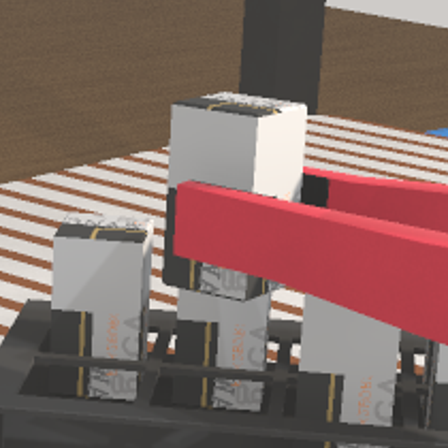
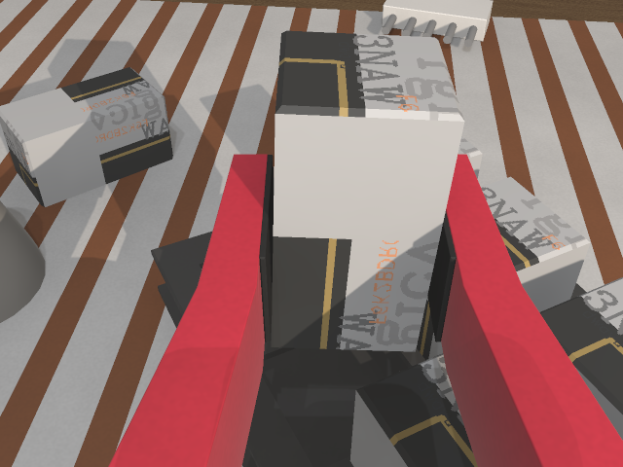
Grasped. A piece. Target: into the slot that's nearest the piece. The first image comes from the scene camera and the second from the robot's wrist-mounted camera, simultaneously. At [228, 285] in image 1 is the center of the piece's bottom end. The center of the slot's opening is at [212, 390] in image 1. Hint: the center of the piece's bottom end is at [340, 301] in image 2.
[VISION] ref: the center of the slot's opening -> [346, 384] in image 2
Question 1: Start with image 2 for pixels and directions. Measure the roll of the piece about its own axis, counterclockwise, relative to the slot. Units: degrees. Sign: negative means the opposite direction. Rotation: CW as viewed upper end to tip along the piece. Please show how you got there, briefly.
Across its tip, its midline runs from [278, 299] to [402, 303]
Matched to the slot, that would run from [284, 320] to [393, 283]
So it's rolled about 27° clockwise
Answer: -27
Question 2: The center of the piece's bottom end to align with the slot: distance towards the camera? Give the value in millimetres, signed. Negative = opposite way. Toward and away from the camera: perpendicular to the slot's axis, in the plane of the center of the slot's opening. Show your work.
Image 2: tip at [340, 301], slot at [346, 384]
Image 1: tip at [228, 285], slot at [212, 390]
Let g be the gap along the axis, d the offset away from image 2's camera, and s the offset to the right in image 2
s ≈ -1.9 mm
In image 2 it looks 13.1 mm out along the axis: 0.6 g + 0.8 d + 0.01 s = 13.1
In image 1 it looks 23.9 mm out along the axis: 0.94 g + 0.19 d + 0.28 s = 23.9
Solving: g = 26.7 mm, d = -3.6 mm
Answer: -3.6
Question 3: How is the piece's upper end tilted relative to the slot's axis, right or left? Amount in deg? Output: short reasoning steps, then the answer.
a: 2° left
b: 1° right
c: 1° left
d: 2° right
Tip at [340, 301]
30 mm back along its center line: [357, 144]
If it were straight, that would be at [348, 146]
The difference has a component of 8.3 px right
At about 7.42 px/mm, that's 8.3 / 7.42 = 1.1 mm
Its upper end leans asin(1.1 / 30) = 2° that way, so its tip points left
Answer: d
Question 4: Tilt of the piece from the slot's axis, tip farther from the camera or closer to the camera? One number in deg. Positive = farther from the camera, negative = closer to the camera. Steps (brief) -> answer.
Tip at [340, 301]
30 mm back along its center line: [357, 144]
If it were straight, that would be at [348, 146]
The difference has a component of 2.8 px farther from the camera
At about 4.14 px/mm, that's 2.8 / 4.14 = 0.7 mm
Its upper end leans asin(0.7 / 30) = 1° that way, so its tip points closer to the camera
Answer: -1
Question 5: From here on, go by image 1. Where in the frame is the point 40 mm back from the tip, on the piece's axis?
[240, 108]
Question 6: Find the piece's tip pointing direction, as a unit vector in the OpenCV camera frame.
[-0.05, 0.95, 0.31]
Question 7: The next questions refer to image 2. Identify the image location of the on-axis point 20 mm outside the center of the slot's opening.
[351, 313]
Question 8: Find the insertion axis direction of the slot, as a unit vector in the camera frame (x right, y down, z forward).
[-0.01, 0.76, 0.65]
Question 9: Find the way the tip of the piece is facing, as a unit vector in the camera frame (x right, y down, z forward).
[-0.05, 0.77, 0.64]
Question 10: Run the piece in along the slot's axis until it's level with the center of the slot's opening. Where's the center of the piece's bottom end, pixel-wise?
[335, 400]
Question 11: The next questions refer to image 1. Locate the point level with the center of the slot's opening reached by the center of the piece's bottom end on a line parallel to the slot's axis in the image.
[220, 396]
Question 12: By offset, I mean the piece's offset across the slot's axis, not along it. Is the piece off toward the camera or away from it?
toward
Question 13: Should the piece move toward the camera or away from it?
away
